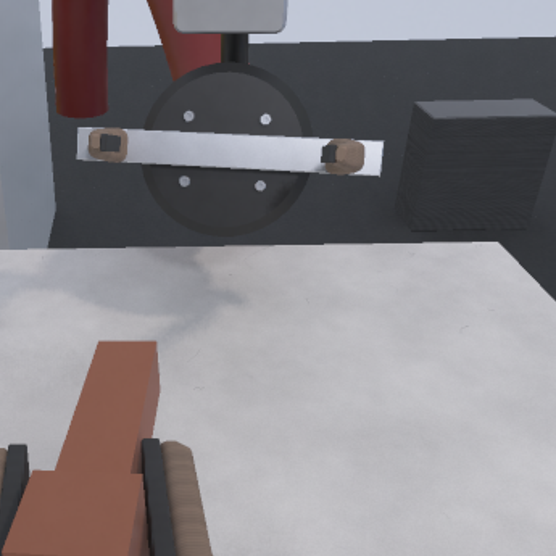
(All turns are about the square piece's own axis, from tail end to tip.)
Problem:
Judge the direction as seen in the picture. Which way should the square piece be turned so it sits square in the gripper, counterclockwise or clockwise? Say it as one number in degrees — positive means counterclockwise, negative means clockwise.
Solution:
-4.1
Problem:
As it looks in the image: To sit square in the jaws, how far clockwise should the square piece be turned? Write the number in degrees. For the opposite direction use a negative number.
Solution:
4.1
